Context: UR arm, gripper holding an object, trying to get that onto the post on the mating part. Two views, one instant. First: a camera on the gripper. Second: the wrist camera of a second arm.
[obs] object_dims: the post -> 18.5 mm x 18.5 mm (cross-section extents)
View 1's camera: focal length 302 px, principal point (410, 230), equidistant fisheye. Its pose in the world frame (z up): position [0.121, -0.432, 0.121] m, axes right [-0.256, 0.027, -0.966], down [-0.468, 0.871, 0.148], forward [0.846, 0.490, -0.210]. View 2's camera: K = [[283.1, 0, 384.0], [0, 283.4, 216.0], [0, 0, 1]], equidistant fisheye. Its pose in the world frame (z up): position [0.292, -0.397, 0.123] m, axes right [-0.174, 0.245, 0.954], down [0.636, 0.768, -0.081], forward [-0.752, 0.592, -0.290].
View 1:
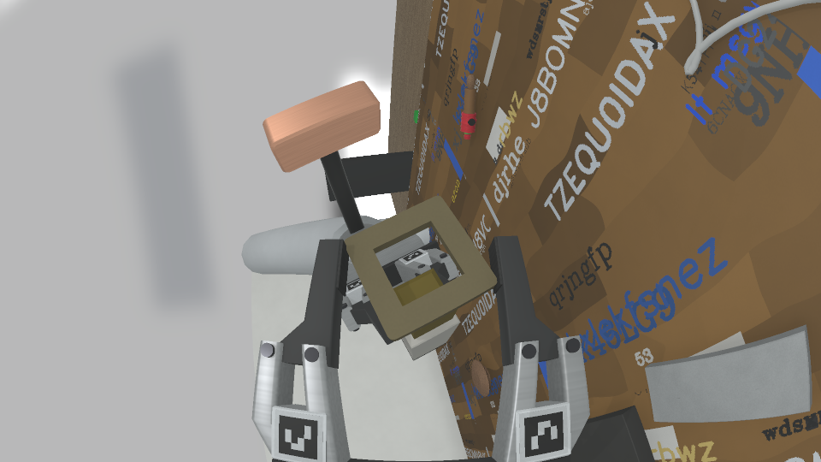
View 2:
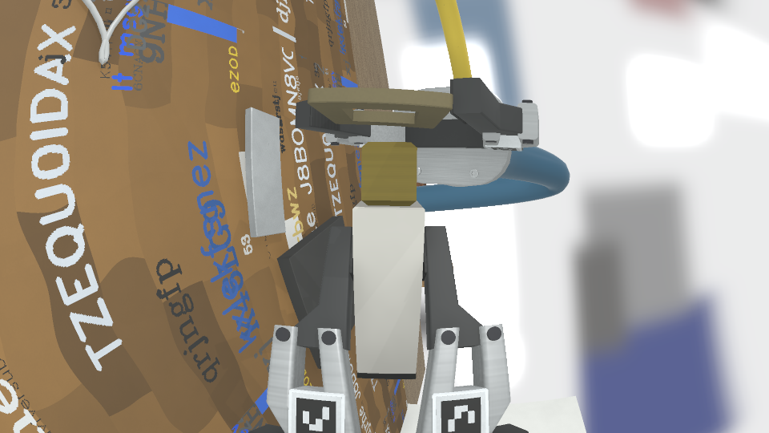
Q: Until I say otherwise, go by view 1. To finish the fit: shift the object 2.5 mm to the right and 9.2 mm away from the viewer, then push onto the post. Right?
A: No. That move goes the wrong way. Tilt the object's tail end 3° to the right, pivoting on its leading end. Shift the object 2.5 mm to the right and 9.2 mm toward the viewer. Then guide it straight on.
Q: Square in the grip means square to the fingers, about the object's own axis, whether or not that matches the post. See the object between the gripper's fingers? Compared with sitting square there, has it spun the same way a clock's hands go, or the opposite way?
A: It has spun the opposite way to a clock's hands, by 27°.
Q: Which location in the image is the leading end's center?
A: (418, 265)
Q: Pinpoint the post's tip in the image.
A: (424, 297)
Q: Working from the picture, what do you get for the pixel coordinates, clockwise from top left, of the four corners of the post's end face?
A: (397, 290), (431, 272), (451, 305), (416, 324)
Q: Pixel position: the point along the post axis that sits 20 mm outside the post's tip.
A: (425, 279)
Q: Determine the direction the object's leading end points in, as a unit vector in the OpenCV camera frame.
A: [0.07, 0.47, 0.88]
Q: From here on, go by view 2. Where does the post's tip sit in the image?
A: (389, 143)
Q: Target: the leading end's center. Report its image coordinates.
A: (382, 116)
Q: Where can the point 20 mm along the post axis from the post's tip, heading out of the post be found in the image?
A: (390, 91)
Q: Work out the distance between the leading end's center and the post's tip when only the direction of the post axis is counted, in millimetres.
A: 8.4
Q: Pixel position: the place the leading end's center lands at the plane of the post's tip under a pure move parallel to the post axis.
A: (381, 141)
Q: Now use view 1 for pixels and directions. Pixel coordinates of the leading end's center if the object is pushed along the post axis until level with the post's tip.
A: (418, 274)
